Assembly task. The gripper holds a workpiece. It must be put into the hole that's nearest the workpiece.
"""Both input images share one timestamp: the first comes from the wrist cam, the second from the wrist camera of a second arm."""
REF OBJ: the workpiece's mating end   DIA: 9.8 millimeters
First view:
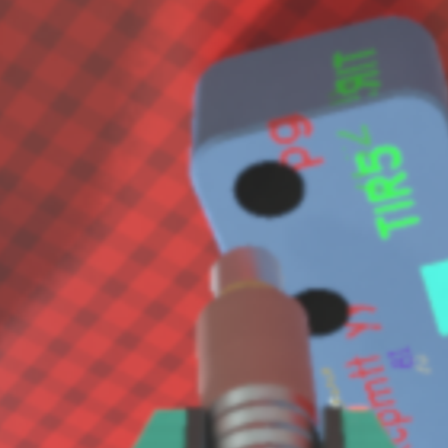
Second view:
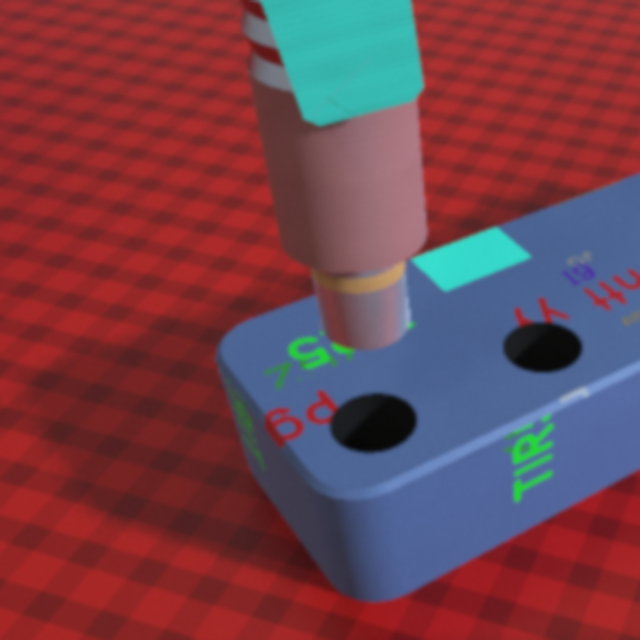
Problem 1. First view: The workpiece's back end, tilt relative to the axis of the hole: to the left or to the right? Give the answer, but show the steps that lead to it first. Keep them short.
Leading end at [246, 270]
30 mm back along its center line: [260, 430]
If it were straight, that would be at [246, 425]
The difference has a component of 13.8 px to the right
At about 7.92 px/mm, that's 13.8 / 7.92 = 1.7 mm
Its back end leans asin(1.7 / 30) = 3° that way, so its leading end points to the left
Answer: right

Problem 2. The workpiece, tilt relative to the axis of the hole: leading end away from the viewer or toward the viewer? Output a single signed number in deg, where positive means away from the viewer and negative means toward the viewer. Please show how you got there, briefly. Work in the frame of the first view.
If it were straight, the workpiece would be seen about 41° from end-on
It's seen about 43° from end-on
Its back end leans 43 - 41 = 2° away from the viewer, so its leading end points toward the viewer
Answer: -2

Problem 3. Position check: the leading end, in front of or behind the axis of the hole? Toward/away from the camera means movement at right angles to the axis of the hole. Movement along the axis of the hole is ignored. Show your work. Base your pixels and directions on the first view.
The first view: leading end at [246, 270], hole at [269, 189]
The second view: leading end at [366, 325], hole at [373, 422]
Let g be the gap along the axis, d the offset away from the first view's camera, and s the offset to the right in the first view
s ≈ -3.4 mm
In the first view it looks 11.3 mm out along the axis: 0.61 g + 0.79 d + 0.01 s = 11.3
In the second view it looks 1.0 mm across the axis (right is positive): 1.0 d - 0.1 s = 1.0
Solving: g = 17.7 mm, d = 0.7 mm
Answer: behind
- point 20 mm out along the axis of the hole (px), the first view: [271, 276]
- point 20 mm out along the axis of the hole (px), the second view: [351, 293]
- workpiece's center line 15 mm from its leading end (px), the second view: [350, 202]
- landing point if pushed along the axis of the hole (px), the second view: [384, 438]
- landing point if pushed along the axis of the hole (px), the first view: [247, 193]
